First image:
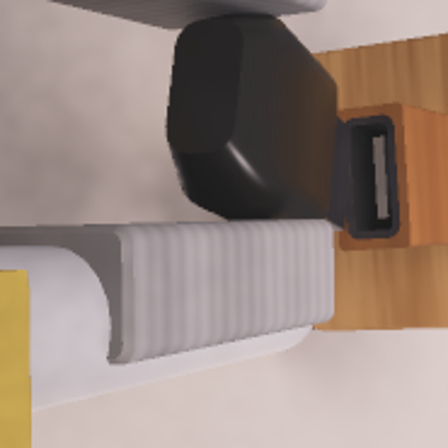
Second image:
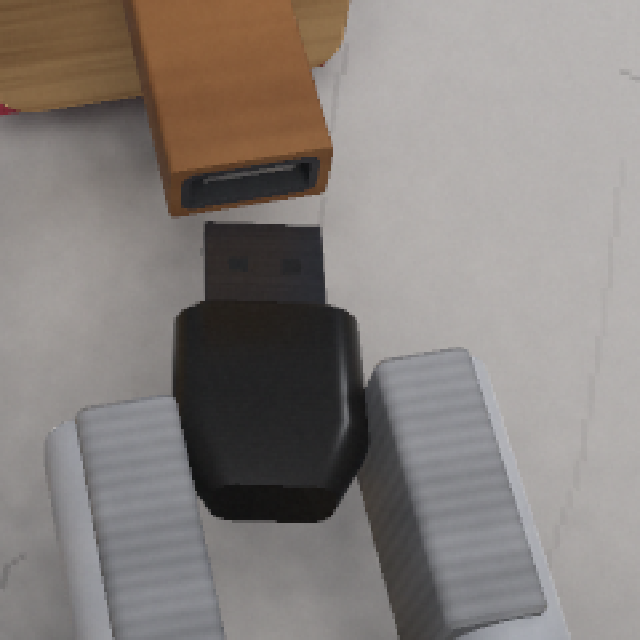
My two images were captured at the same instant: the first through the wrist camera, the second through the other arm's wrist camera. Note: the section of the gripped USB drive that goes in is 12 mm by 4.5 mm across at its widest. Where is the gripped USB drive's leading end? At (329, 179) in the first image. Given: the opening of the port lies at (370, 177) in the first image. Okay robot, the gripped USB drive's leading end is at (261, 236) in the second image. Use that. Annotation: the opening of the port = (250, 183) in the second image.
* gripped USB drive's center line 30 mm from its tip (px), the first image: (212, 91)
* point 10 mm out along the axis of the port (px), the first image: (326, 174)
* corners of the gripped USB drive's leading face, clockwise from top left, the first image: (314, 129), (352, 128), (345, 231), (306, 231)
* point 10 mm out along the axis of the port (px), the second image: (272, 268)
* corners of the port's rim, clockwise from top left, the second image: (191, 180), (311, 161), (307, 185), (190, 204)
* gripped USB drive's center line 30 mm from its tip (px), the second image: (271, 489)
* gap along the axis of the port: 5 mm
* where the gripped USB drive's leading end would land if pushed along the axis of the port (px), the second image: (250, 195)
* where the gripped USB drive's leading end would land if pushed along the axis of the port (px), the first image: (351, 180)
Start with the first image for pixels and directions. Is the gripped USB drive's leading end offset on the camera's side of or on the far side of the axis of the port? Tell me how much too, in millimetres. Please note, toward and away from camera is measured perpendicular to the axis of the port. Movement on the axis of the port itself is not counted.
far side, 2 mm
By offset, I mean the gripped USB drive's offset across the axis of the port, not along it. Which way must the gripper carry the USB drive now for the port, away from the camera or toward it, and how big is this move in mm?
Toward the camera, 2 mm.
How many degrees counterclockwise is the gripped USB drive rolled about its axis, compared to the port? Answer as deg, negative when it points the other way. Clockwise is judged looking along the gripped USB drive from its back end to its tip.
-3
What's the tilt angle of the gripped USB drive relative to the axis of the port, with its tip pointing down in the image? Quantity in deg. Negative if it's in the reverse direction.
13
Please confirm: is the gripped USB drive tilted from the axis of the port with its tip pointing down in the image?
yes
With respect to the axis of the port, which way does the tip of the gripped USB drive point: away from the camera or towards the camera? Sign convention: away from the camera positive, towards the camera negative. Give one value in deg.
11
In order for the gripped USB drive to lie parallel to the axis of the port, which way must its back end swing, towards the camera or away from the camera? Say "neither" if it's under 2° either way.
away
